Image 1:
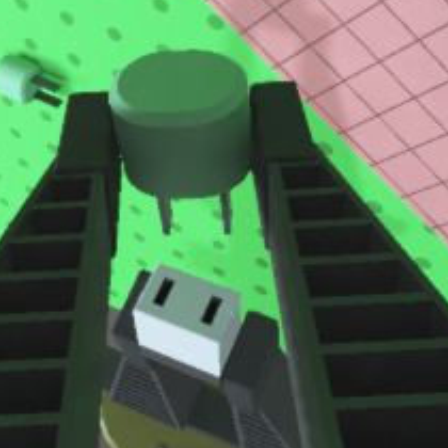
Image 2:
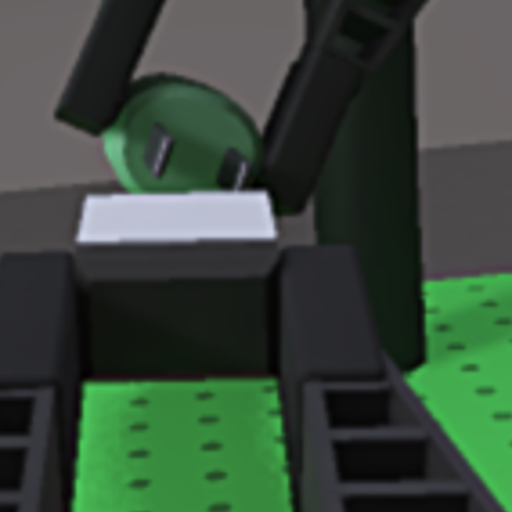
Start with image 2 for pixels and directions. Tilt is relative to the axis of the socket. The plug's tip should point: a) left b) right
a

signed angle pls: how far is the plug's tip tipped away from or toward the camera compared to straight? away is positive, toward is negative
-5.5°

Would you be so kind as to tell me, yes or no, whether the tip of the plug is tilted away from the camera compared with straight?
No

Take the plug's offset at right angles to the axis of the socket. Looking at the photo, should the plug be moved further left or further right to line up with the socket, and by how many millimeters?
Further left, 4.0 mm

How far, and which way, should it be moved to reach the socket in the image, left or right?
4.0 mm left

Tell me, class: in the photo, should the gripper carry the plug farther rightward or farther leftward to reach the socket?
It should carry it farther leftward.
